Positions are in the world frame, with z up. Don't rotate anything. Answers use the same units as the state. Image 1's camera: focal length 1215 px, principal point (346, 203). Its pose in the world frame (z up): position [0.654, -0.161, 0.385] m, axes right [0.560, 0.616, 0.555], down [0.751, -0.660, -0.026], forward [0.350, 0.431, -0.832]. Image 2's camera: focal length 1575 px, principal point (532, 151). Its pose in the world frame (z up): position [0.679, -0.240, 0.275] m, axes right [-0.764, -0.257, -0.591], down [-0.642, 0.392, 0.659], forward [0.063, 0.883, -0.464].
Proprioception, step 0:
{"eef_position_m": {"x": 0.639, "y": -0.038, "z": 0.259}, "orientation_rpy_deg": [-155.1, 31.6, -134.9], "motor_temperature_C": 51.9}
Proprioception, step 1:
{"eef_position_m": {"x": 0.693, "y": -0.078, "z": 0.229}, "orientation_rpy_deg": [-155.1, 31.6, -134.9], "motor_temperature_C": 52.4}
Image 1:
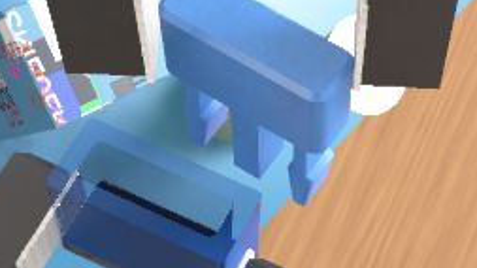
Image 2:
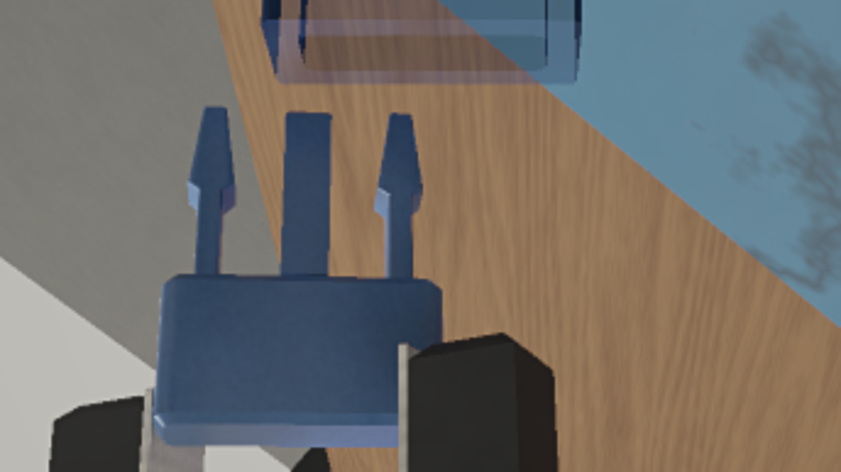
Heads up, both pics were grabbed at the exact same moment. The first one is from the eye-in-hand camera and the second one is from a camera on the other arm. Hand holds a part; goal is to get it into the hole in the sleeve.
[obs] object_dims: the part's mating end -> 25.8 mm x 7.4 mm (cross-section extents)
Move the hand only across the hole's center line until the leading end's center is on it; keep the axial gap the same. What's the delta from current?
{"x": -0.008, "y": -0.015, "z": -0.007}
